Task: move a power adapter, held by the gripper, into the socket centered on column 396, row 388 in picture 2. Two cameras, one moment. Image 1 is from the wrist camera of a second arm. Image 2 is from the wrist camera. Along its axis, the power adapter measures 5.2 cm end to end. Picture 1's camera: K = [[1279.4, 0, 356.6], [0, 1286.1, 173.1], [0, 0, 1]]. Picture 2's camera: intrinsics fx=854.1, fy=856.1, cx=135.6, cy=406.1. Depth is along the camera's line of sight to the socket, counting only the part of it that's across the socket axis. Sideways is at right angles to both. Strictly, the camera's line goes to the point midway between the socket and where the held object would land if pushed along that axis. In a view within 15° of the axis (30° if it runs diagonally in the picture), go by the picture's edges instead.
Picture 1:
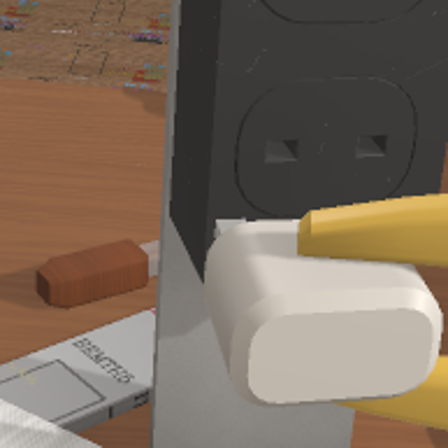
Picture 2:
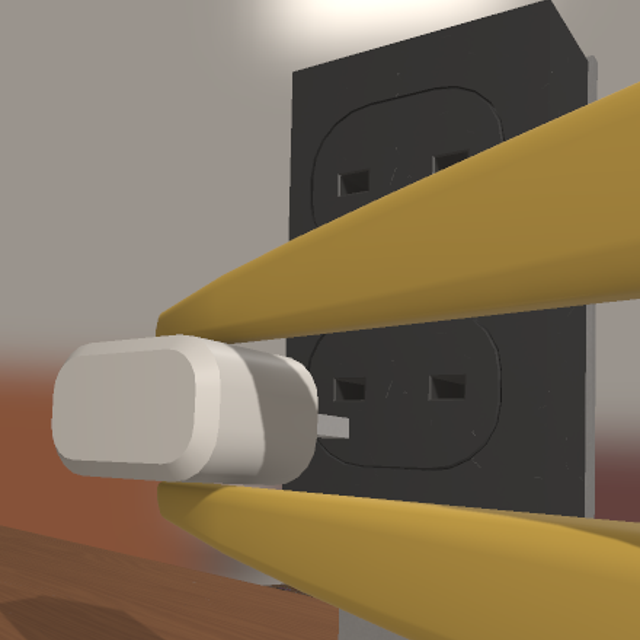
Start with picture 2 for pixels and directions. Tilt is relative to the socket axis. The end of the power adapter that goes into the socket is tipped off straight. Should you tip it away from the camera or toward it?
away
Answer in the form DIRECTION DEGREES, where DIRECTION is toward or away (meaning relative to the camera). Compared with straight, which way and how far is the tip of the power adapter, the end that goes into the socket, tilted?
toward 5
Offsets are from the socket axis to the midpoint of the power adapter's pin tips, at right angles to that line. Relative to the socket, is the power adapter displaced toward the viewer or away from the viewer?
Away from the viewer
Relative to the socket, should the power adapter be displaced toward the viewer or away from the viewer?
Toward the viewer
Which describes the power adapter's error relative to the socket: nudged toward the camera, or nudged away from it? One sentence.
It's nudged away from the camera.
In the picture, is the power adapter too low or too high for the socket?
It's too low in the picture.
